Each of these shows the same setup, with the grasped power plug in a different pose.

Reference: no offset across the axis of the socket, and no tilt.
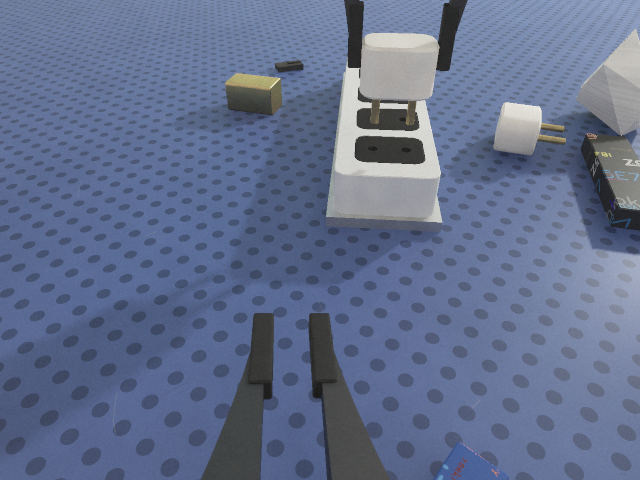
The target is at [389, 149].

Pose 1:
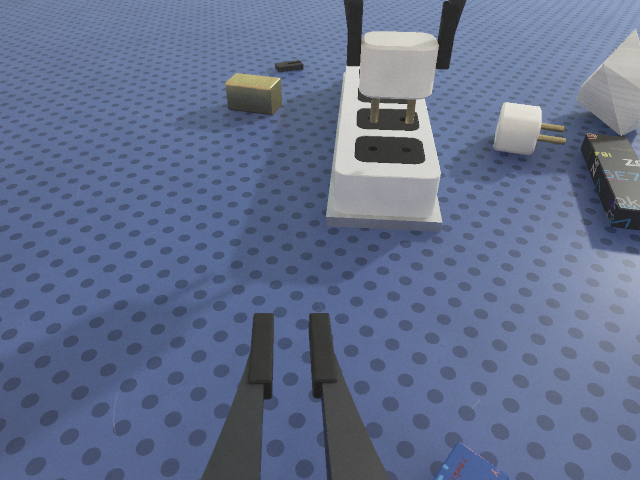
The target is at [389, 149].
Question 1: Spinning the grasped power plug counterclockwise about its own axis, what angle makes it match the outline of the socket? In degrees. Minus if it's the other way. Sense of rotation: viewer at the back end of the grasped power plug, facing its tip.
0
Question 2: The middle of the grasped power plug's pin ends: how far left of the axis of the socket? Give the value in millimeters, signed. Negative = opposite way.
0

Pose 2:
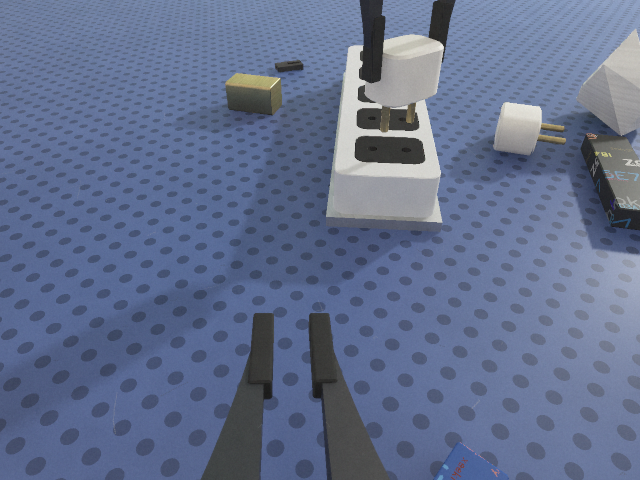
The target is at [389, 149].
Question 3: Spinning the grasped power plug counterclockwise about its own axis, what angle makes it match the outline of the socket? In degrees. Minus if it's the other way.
-40
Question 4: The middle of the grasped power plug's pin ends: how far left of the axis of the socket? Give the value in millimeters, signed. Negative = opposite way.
-3
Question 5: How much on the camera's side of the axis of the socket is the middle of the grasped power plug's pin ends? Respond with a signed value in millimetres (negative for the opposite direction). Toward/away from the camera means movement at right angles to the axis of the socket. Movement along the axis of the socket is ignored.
-2

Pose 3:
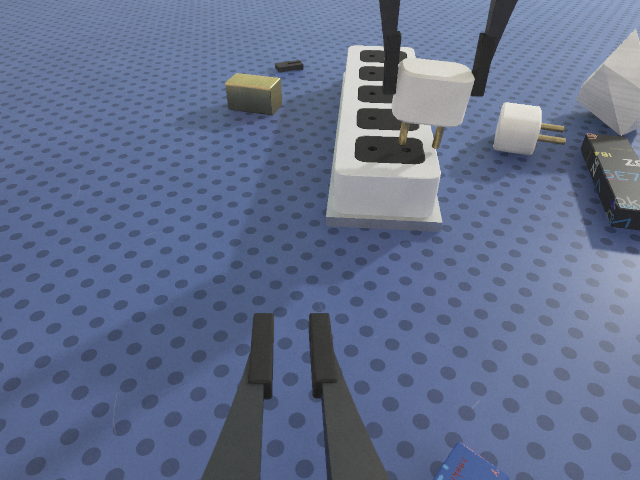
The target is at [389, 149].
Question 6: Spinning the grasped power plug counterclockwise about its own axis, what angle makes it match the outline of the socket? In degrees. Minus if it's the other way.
-2
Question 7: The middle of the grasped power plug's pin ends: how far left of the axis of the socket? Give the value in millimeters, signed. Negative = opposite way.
-16

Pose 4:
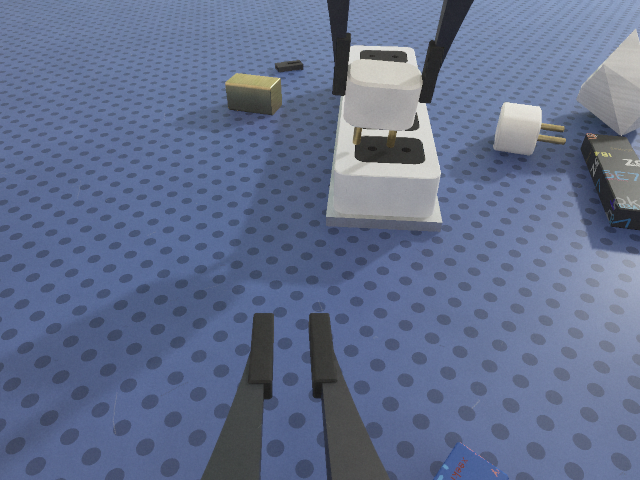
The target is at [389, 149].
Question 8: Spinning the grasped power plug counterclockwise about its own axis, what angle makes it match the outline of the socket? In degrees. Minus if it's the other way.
-1
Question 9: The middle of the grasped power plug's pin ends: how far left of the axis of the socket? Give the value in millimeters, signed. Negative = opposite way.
9
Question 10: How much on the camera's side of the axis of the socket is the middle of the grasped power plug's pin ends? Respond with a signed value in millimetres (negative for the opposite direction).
1

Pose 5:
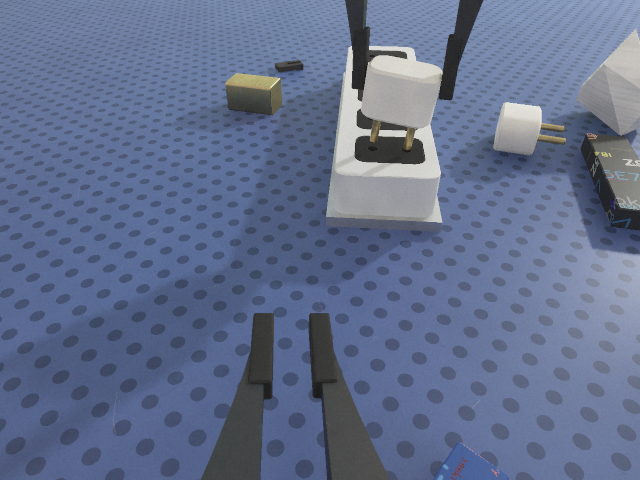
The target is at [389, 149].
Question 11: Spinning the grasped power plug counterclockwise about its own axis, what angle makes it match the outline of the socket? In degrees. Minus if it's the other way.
13
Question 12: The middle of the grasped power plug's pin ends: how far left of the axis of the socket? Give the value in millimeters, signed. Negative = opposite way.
0
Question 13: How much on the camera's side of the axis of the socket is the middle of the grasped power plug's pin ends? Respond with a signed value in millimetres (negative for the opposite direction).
3
